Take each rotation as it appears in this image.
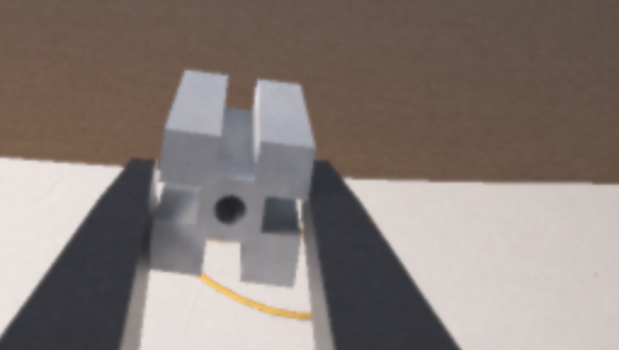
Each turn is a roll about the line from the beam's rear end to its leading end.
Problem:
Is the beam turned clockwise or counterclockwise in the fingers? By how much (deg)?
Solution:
clockwise, 7 degrees
